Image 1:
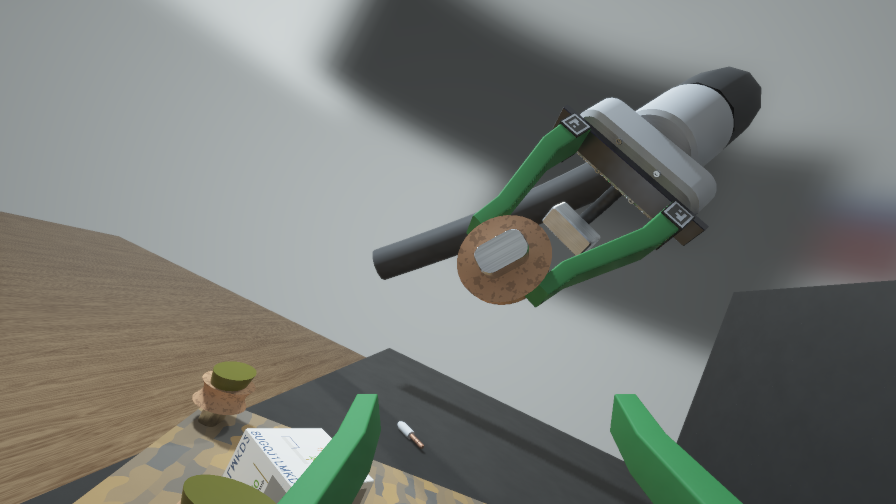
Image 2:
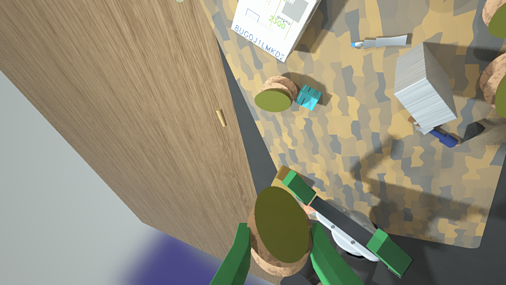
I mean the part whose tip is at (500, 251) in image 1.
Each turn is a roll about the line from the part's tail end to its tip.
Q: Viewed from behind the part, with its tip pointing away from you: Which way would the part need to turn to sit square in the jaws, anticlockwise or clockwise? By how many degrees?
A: Clockwise, 13°
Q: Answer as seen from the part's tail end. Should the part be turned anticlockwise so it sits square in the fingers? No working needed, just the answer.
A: No
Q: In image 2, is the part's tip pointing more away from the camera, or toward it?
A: Away
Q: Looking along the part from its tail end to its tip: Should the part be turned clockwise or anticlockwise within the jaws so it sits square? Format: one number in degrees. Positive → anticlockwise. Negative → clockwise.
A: -13
